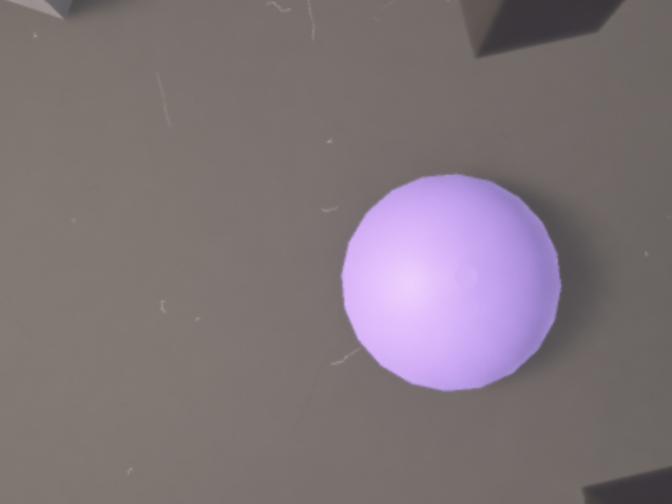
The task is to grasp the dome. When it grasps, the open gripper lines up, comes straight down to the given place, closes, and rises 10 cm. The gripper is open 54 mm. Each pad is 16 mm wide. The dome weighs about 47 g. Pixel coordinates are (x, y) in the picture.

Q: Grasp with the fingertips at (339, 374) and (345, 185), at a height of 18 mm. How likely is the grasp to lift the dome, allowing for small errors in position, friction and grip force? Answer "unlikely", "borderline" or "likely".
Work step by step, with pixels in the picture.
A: Way in: clear.
The fingers overlap it by 5 mm from their tips.
They only catch its edge, so the first finger pushes it aside.
Answer: unlikely
